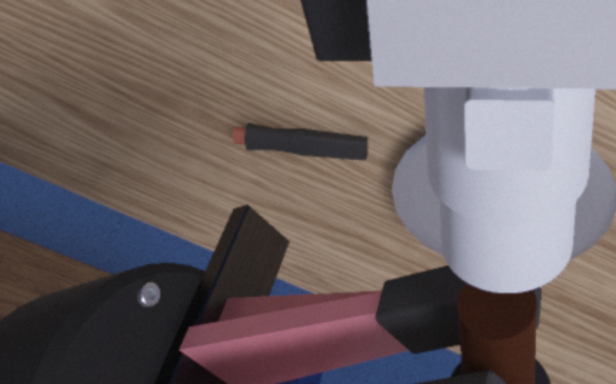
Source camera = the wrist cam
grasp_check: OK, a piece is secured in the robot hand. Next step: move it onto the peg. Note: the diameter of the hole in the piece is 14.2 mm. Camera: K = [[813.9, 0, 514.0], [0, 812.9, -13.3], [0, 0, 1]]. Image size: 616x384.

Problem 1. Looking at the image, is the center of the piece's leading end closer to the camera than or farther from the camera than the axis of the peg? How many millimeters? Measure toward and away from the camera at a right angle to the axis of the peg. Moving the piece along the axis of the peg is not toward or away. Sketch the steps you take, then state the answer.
Leading end at (507, 241), peg at (497, 303)
Gap along the axis ≈ 18.0 mm
Pushed straight on, it lands at (507, 312)
Its miss has a component of 9.0 px closer to the camera
Scale that way ≈ 5.44 px/mm
Offset = 9.0 / 5.44 = 1.7 mm
Answer: closer, 1.7 mm
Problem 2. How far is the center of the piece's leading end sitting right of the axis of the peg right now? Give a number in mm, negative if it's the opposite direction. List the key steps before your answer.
Leading end at (507, 241), peg at (497, 303)
Gap along the axis ≈ 18.0 mm
Pushed straight on, it lands at (507, 312)
Its miss has a component of 10.3 px right
Scale that way ≈ 6.09 px/mm
Offset = 10.3 / 6.09 = 1.7 mm
Answer: +1.7
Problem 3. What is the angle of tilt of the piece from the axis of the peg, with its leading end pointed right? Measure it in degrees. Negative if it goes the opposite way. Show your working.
Leading end at (507, 241)
30 mm back along its center line: (509, 77)
If it were straight, that would be at (505, 92)
The difference has a component of 4.0 px right
At about 7.62 px/mm, that's 4.0 / 7.62 = 0.5 mm
Its tail end leans asin(0.5 / 30) = 1° that way, so its leading end points left
Answer: -1
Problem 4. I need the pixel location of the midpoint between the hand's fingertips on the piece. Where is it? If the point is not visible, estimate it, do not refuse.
(511, 34)
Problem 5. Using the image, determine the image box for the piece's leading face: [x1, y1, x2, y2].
[441, 195, 572, 293]
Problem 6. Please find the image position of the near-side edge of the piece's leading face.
(508, 294)
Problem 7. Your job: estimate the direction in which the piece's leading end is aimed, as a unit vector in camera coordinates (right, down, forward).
[-0.02, 0.87, 0.48]
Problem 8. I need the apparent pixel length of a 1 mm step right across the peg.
6.1
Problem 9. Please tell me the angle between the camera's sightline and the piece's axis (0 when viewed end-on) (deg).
44°
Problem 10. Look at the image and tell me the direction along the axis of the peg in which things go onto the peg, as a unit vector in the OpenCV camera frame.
[0.00, 0.82, 0.57]
